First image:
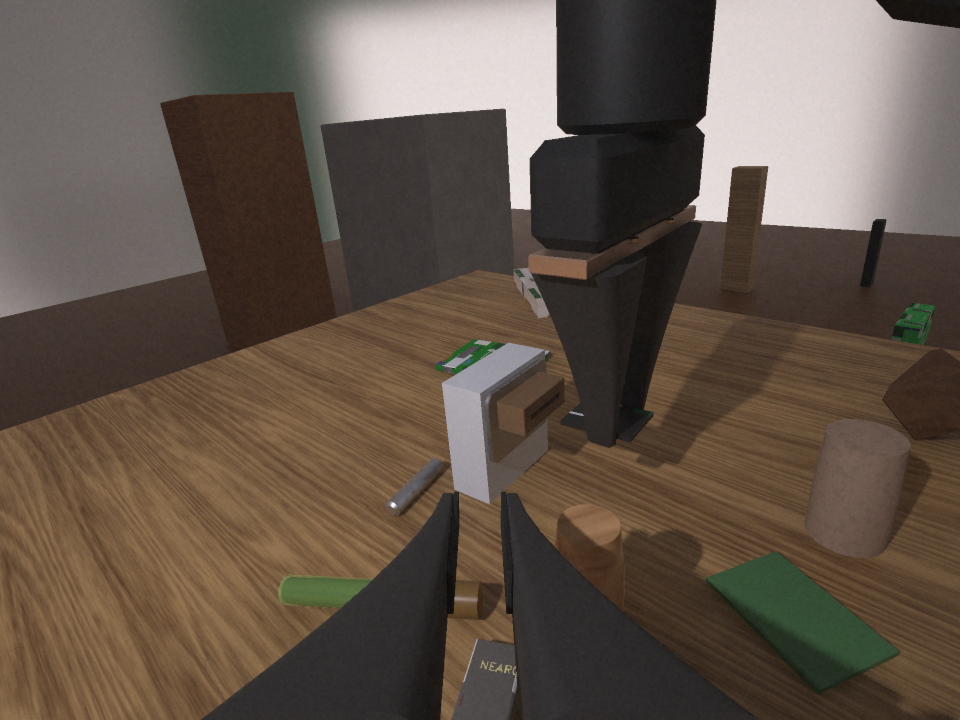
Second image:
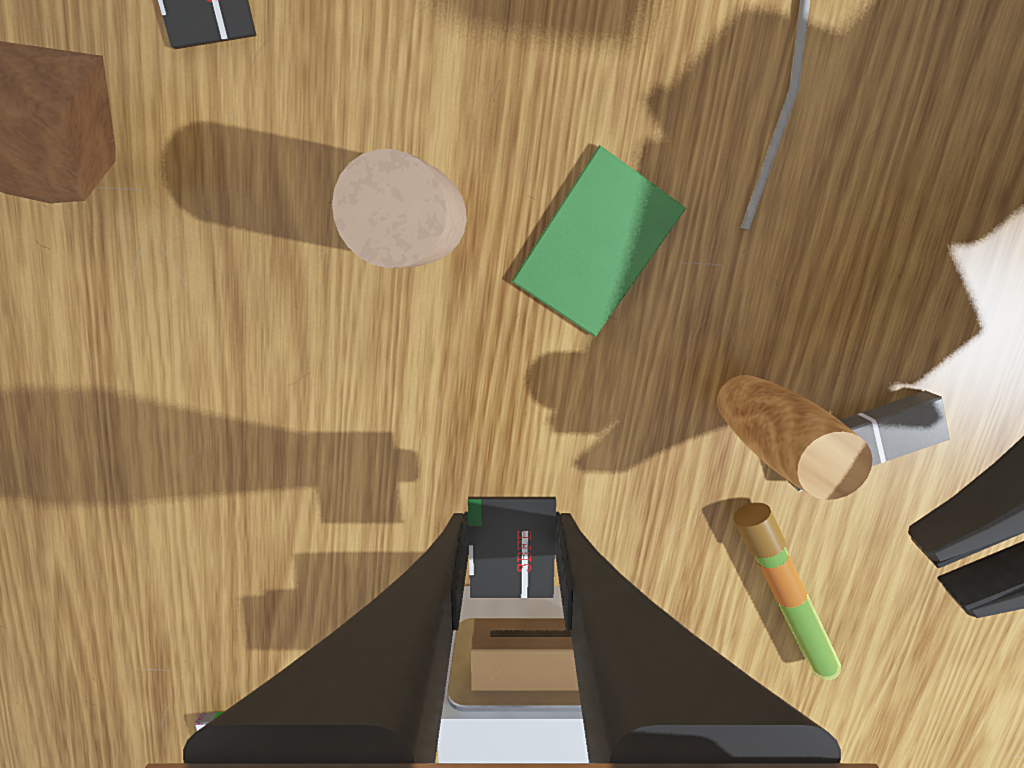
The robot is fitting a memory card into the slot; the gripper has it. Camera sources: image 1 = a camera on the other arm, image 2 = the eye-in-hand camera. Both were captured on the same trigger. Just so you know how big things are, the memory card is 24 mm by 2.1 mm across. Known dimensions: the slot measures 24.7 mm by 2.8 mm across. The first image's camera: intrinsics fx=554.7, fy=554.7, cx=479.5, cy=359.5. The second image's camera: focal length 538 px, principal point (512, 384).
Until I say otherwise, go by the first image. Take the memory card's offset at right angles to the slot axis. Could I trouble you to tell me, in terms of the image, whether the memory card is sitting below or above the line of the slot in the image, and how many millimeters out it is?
Above, 1.1 mm
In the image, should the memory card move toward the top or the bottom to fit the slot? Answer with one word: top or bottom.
bottom
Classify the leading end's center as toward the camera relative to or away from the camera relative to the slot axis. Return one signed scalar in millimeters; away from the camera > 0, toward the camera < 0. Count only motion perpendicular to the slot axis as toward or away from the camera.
+6.6
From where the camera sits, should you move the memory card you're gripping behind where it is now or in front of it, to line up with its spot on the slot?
In front
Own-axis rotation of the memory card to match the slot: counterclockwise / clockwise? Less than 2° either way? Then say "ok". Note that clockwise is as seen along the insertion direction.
ok
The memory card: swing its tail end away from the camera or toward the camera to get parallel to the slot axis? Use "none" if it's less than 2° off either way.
none
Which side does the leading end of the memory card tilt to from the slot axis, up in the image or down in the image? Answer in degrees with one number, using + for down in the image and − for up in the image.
+2
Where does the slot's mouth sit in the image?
(545, 405)
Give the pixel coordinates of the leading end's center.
(573, 410)
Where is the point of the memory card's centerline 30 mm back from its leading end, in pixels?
(638, 425)
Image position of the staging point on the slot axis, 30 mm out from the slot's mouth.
(607, 422)
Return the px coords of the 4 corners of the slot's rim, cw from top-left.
(530, 414), (559, 391), (559, 397), (531, 420)
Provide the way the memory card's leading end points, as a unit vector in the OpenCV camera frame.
[-0.79, -0.16, 0.59]
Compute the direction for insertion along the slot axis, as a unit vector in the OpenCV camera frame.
[-0.80, -0.18, 0.58]
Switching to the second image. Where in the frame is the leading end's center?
(511, 596)
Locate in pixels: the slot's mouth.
(533, 633)
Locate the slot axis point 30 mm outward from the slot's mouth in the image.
(534, 542)
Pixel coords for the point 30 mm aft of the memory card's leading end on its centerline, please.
(512, 504)
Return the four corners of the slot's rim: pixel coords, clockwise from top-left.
(490, 629), (575, 629), (576, 636), (490, 636)
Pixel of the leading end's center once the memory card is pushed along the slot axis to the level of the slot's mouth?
(511, 627)
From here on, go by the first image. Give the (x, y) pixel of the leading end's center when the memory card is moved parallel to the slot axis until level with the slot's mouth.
(552, 405)
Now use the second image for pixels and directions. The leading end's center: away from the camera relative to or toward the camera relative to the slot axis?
away
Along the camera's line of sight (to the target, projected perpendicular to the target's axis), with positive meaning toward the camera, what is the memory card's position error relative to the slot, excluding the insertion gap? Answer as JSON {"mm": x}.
{"mm": -2.4}
